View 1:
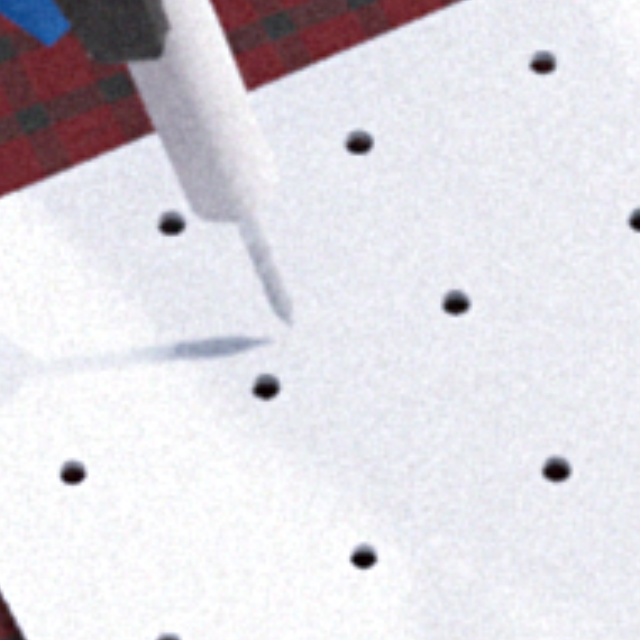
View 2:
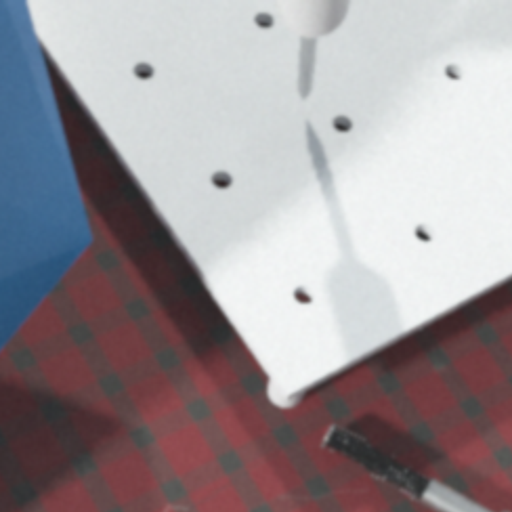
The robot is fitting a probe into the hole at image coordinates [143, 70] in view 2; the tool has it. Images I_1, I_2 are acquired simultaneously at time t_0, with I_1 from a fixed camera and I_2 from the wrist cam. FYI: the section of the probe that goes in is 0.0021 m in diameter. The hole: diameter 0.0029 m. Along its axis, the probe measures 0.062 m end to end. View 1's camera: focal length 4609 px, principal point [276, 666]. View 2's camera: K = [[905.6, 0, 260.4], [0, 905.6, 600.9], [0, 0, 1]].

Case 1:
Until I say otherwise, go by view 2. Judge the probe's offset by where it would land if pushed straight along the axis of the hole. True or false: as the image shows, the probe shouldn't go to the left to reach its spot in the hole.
False

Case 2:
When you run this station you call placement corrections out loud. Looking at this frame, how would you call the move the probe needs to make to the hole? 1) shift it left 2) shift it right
1

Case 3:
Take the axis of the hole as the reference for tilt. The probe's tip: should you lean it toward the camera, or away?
toward

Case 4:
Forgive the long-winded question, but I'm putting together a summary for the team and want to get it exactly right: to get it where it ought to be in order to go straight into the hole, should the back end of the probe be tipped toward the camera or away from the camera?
Away

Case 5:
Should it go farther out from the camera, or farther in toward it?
Farther out from the camera, 3 mm.

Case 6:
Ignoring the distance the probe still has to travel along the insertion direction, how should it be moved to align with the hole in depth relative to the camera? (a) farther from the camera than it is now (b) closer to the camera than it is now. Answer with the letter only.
a

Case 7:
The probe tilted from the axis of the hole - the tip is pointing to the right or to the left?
right

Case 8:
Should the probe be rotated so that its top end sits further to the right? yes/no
yes
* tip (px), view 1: [291, 326]
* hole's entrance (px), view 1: [358, 142]
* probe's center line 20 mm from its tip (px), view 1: [234, 191]
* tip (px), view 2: [303, 100]
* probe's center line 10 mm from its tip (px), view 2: [307, 56]
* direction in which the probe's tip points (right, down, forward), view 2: [0.00, 0.00, 1.00]
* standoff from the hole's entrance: 2 mm
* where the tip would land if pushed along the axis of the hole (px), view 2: [301, 109]
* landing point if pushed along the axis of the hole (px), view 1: [291, 335]
